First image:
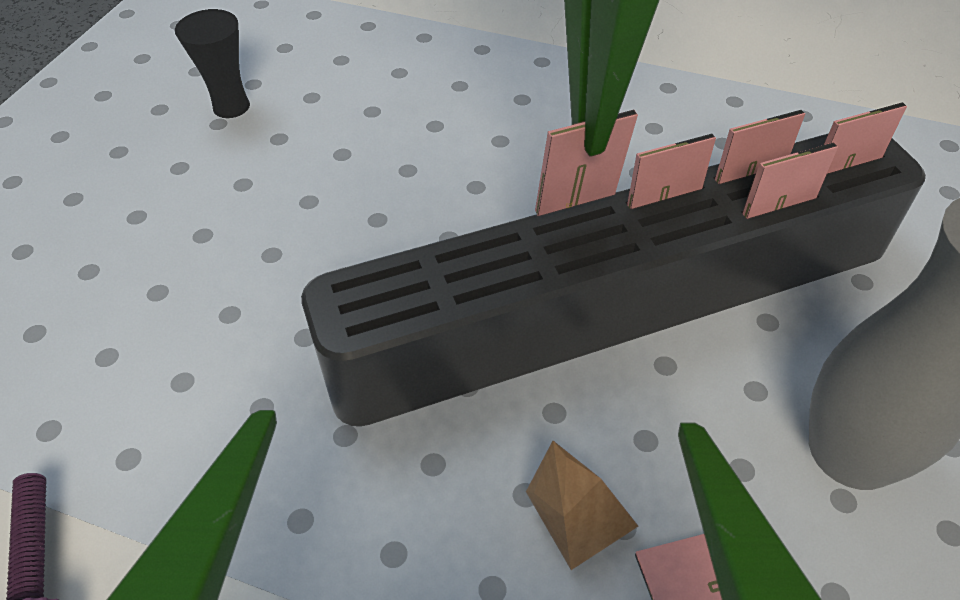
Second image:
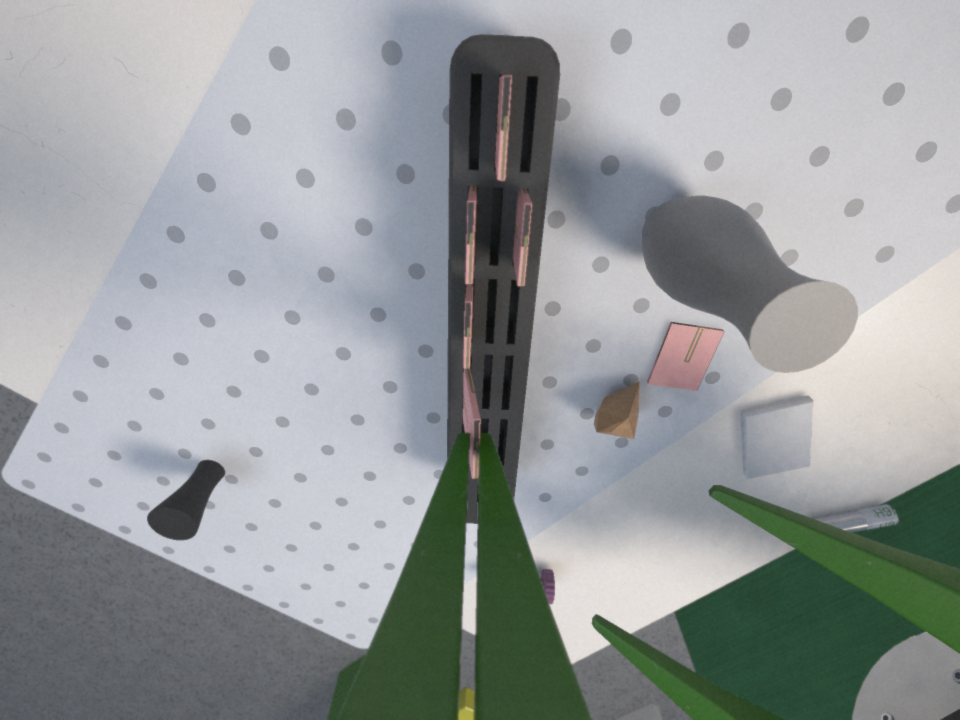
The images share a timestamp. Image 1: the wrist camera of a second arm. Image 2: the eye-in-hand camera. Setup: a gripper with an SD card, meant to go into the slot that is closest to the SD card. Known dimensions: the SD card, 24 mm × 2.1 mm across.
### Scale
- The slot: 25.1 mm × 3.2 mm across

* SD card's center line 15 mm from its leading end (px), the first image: (583, 167)
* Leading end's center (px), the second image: (466, 393)
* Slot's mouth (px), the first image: (574, 220)
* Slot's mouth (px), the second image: (466, 382)
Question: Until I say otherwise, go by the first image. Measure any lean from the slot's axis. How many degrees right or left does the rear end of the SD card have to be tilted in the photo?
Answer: 4° left.
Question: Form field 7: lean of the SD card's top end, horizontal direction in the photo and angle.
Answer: Right, 4°
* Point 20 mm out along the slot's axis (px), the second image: (465, 413)
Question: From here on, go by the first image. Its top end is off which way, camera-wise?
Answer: Toward the camera.
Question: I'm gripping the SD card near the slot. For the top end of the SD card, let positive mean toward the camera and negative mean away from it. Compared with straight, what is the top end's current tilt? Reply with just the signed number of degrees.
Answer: 6
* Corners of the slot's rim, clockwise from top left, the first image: (532, 228), (611, 205), (615, 213), (536, 235)
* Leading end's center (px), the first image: (575, 202)
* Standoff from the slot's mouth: 7.3 mm
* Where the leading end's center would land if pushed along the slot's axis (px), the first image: (573, 220)
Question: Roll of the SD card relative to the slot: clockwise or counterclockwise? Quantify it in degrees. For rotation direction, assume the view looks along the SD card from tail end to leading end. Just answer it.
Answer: 1° counterclockwise
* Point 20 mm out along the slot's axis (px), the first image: (580, 168)
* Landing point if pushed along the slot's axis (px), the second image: (466, 382)
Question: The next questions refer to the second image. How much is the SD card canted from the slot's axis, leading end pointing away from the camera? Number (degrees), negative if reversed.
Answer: 1
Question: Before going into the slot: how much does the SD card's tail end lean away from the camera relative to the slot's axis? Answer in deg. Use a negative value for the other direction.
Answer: -1
